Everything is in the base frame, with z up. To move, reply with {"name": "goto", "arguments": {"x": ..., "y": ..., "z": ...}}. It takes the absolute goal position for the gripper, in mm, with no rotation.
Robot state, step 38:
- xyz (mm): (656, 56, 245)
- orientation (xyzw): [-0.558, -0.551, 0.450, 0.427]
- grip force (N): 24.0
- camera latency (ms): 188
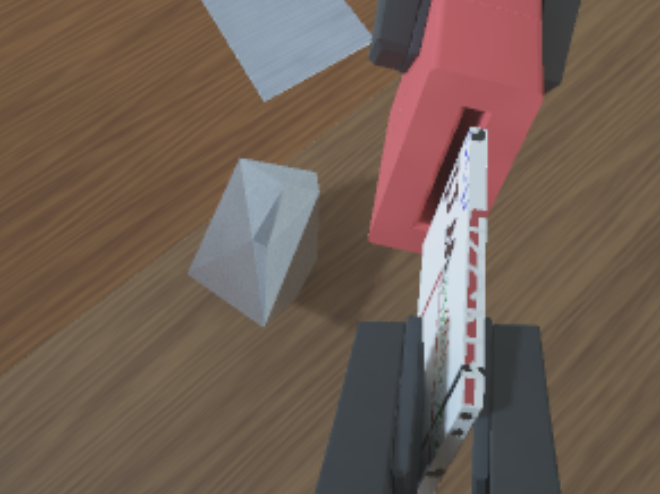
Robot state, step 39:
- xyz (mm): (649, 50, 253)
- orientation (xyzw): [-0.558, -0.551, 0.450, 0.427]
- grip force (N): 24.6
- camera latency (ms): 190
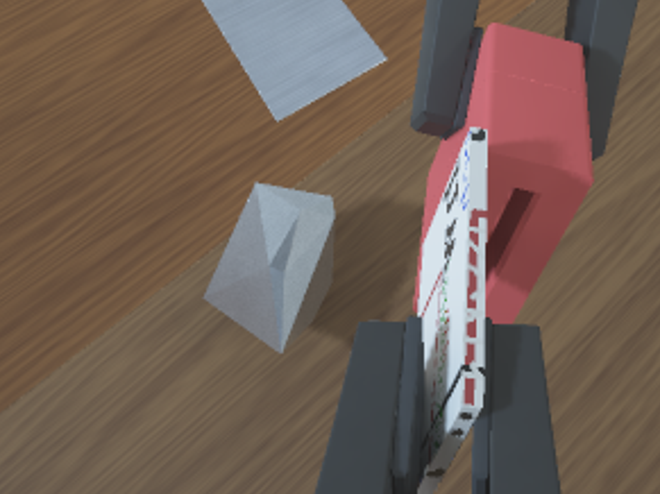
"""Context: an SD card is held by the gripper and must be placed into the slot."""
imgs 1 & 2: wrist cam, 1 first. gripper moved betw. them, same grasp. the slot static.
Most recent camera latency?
190 ms
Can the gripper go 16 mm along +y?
{"name": "goto", "arguments": {"x": 649, "y": 66, "z": 253}}
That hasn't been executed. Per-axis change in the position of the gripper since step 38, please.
(-7, -6, 8)
